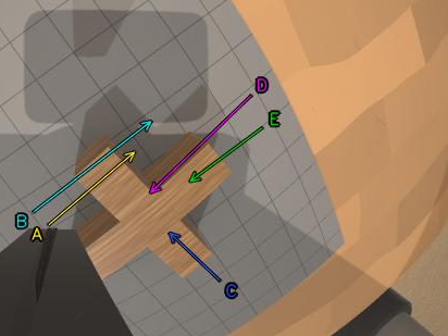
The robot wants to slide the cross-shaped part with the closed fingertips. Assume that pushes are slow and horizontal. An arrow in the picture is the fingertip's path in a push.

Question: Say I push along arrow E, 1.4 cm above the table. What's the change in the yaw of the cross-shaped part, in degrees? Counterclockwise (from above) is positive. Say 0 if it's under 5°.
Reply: 0
